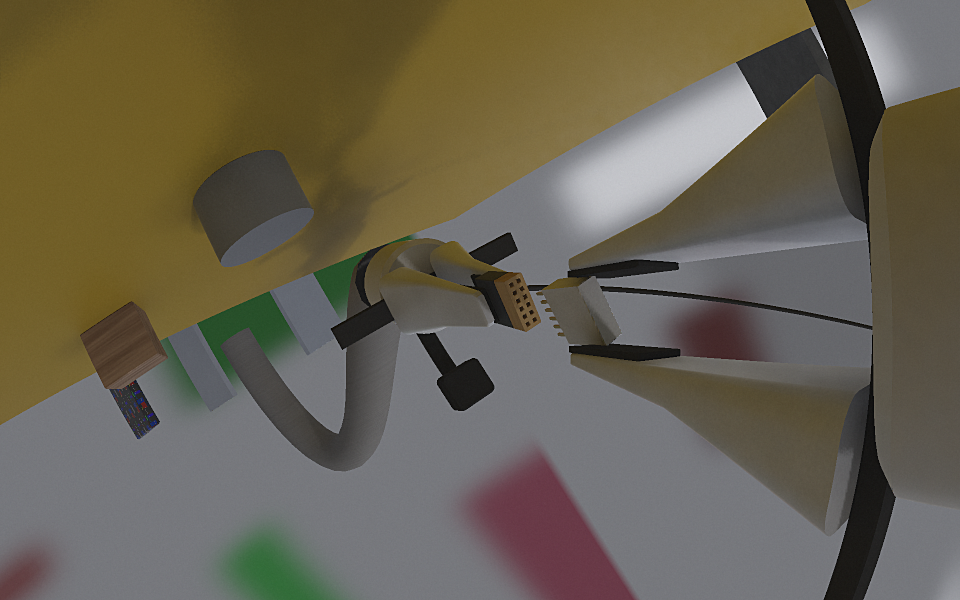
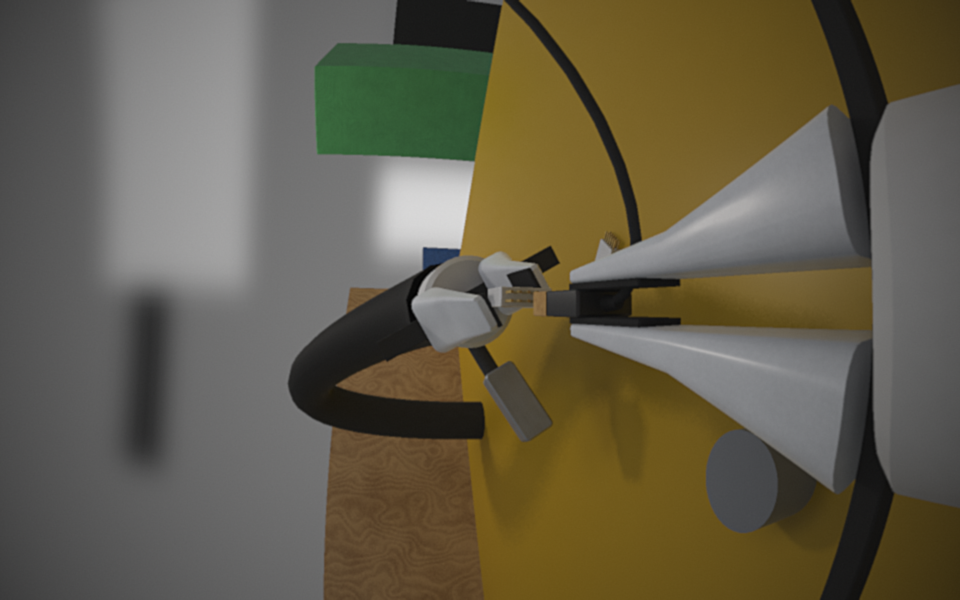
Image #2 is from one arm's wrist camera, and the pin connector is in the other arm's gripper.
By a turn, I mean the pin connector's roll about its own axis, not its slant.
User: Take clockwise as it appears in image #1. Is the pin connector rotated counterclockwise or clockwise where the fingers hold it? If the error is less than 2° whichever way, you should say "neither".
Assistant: Counterclockwise
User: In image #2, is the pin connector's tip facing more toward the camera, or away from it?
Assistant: Toward
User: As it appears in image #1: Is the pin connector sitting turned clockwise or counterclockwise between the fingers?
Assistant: Counterclockwise
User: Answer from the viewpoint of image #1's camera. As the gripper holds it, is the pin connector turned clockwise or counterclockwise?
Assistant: Counterclockwise
